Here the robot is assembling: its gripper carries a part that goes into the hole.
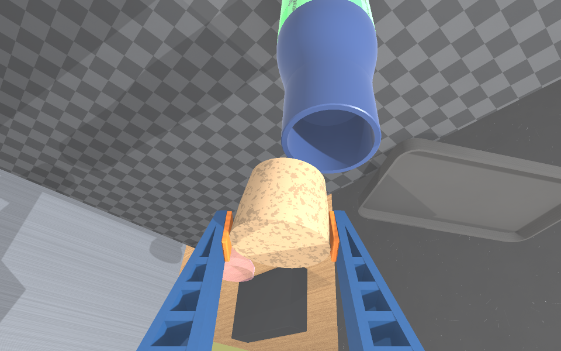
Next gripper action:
Tilt the part's back end 4 degrees to the right, pivoting on its leading end. Shift the part 16.4 mm to the right and 10.2 mm nearer to the camera. Then slide it straight in.
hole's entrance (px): [330, 143]
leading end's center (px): [287, 182]
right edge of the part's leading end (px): [325, 184]
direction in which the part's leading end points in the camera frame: [0.12, -0.78, 0.62]
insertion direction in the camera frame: [0.06, -0.78, 0.62]
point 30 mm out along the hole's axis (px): [333, 208]
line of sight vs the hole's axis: 46 degrees
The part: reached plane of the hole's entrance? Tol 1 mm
no
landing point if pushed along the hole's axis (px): [288, 160]
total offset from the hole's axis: 19.3 mm
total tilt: 4 degrees
